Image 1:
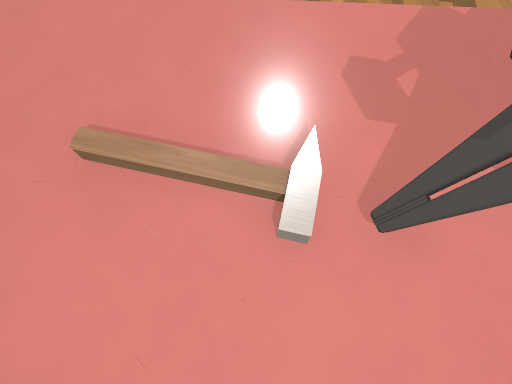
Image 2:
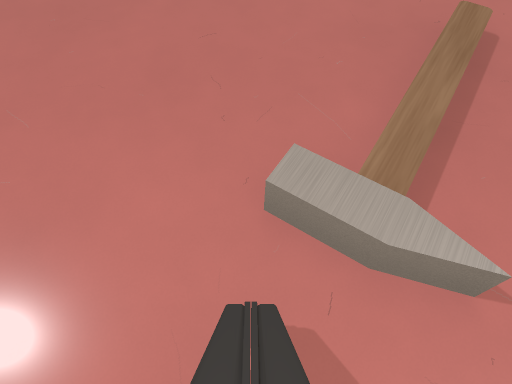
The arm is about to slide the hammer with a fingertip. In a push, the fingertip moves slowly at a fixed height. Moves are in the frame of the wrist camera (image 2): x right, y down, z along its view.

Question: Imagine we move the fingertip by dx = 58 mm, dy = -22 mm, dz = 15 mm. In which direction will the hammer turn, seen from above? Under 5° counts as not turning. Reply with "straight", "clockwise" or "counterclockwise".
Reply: counterclockwise
